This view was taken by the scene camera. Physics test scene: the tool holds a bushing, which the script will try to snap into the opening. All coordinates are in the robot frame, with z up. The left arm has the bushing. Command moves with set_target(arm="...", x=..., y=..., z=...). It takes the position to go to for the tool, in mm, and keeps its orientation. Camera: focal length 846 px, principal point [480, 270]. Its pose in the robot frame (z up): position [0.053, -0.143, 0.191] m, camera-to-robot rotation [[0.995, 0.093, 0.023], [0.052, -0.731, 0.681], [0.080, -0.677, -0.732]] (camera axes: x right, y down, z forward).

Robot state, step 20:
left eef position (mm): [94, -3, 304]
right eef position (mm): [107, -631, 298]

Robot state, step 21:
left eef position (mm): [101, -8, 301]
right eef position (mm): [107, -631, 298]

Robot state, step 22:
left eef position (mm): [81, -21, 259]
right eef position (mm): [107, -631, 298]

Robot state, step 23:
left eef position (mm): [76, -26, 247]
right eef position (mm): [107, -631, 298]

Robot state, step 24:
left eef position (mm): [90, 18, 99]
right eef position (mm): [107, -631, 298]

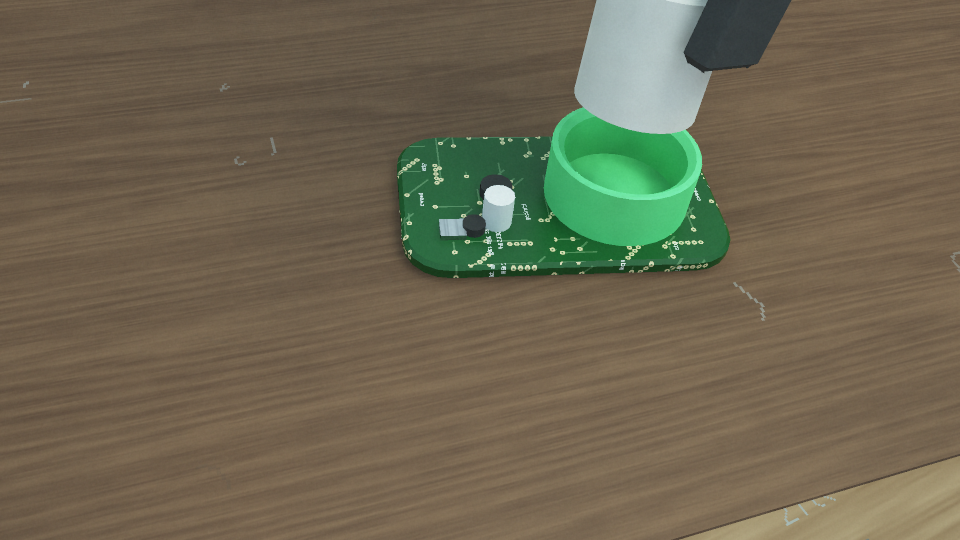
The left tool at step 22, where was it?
[81, -21, 259]
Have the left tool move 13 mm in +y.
set_target(arm="left", x=90, y=31, z=99)
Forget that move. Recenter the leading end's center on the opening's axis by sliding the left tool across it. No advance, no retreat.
set_target(arm="left", x=91, y=19, z=99)
